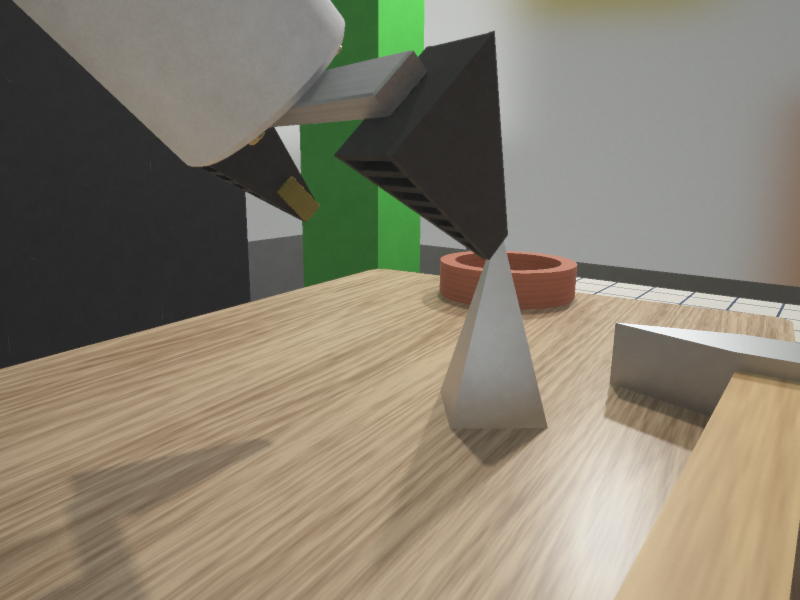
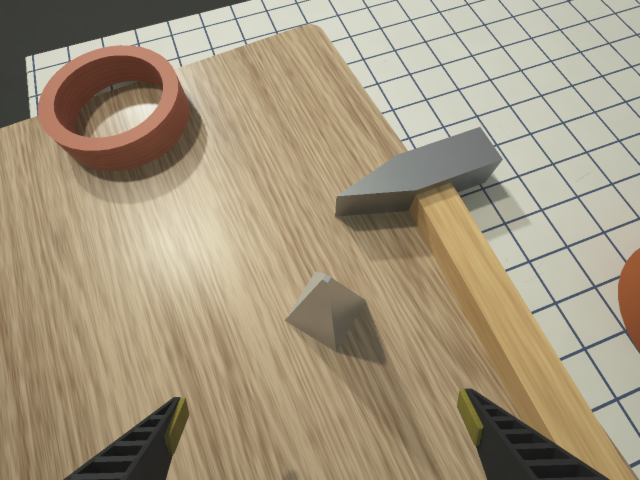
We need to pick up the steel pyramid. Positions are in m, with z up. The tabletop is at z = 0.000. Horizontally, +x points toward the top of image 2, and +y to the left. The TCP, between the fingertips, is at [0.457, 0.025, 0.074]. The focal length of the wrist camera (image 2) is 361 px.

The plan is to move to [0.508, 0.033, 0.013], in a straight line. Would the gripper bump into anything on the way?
No
